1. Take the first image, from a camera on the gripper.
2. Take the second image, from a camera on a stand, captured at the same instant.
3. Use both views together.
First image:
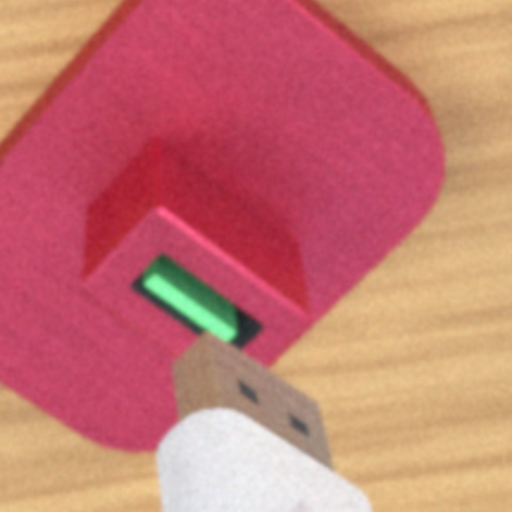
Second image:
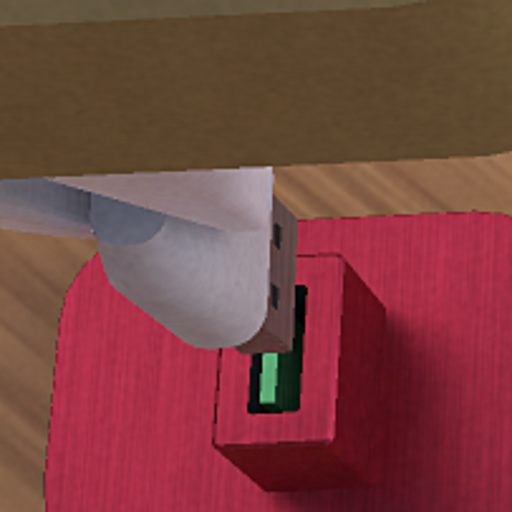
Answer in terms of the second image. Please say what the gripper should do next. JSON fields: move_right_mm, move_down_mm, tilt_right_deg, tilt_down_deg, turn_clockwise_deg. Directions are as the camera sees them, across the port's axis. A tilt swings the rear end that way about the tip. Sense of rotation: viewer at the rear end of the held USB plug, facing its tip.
{"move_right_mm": -4.8, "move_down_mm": -0.1, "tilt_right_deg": -1, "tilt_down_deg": -4, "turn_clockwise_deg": 0}

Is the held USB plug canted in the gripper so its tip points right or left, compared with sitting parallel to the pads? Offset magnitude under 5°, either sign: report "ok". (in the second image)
ok
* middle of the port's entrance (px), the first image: [197, 306]
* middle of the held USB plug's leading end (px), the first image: [245, 383]
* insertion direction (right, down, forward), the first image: [0.00, -0.55, 0.83]
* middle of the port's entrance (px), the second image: [277, 349]
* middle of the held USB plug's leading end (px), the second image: [269, 286]
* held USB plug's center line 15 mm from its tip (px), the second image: [212, 234]
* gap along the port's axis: 17.0 mm
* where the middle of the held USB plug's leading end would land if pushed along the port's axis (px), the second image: [329, 350]
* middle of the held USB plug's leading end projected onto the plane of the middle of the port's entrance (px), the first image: [235, 273]

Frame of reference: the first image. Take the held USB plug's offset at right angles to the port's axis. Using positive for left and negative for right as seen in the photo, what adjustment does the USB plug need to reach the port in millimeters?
+3.6 mm

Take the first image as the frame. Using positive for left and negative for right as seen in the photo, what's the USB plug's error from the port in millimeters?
-3.6 mm
